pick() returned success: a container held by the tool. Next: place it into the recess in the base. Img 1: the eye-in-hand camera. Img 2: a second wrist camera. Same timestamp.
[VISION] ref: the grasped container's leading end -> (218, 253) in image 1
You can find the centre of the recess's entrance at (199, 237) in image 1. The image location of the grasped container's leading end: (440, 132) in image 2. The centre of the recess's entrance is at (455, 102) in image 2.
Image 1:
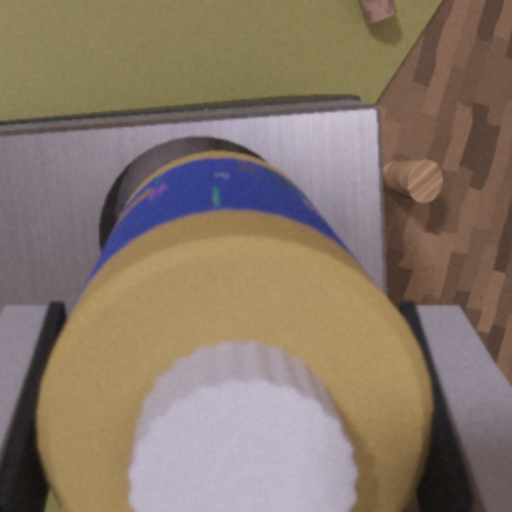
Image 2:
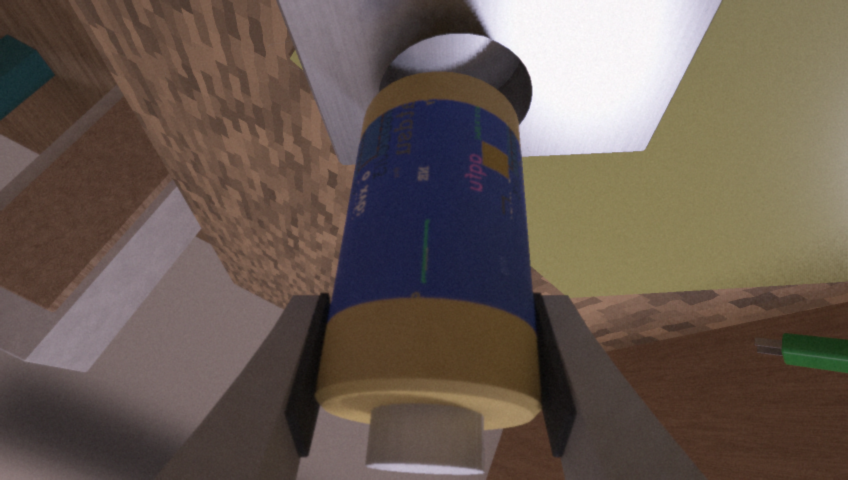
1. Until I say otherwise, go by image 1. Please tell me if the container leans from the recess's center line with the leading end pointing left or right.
left
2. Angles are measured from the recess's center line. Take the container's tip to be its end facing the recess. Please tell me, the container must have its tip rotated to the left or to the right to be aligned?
To the right.
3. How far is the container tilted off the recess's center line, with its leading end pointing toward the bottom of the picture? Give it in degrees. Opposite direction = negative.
-1.2
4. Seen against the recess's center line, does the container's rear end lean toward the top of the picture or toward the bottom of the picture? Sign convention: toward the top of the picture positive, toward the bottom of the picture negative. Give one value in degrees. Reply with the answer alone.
-1.2
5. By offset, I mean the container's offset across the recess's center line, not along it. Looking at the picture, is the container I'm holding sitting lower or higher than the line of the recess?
lower
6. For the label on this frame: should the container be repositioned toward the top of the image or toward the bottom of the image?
Top
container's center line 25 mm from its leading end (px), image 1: (221, 281)
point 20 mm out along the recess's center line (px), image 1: (196, 254)
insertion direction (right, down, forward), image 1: [0.00, -0.18, 0.98]
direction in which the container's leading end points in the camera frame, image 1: [-0.05, -0.21, 0.98]
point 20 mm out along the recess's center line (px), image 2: (456, 142)
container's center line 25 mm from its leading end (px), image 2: (438, 187)
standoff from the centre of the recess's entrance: 16.0 mm
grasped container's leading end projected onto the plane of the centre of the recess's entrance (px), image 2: (440, 101)
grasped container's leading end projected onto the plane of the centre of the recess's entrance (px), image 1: (219, 240)
